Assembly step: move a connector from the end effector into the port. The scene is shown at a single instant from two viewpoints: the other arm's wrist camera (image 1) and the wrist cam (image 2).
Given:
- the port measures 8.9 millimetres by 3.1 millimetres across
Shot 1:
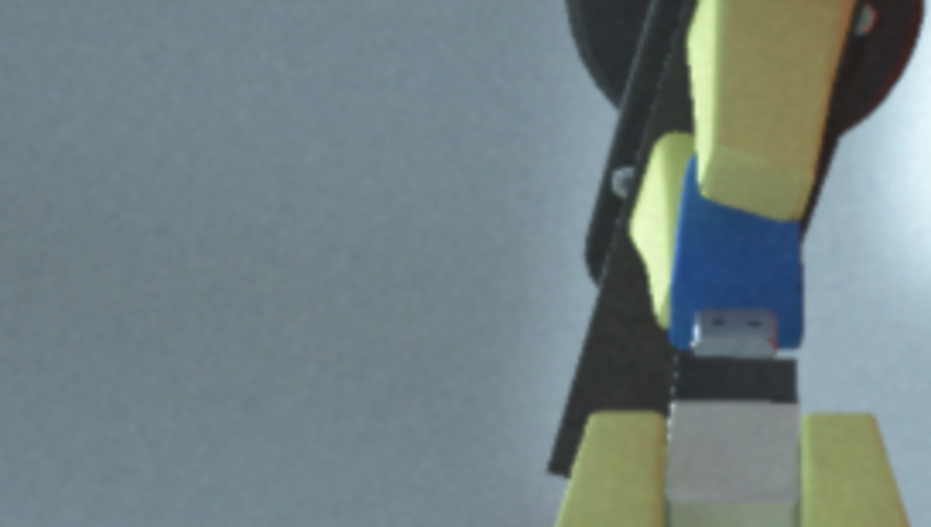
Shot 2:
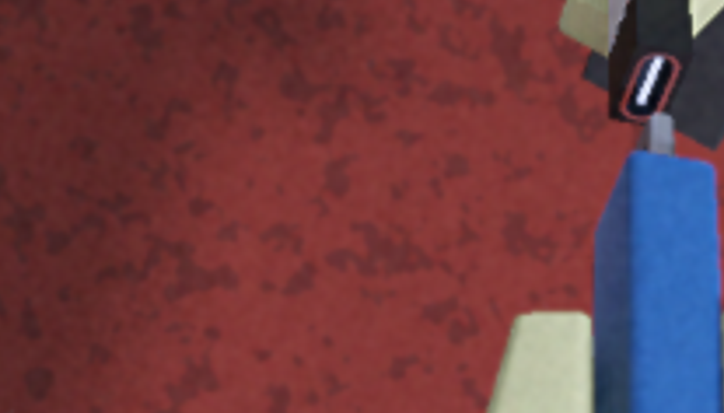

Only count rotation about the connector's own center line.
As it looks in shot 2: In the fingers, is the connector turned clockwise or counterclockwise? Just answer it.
clockwise
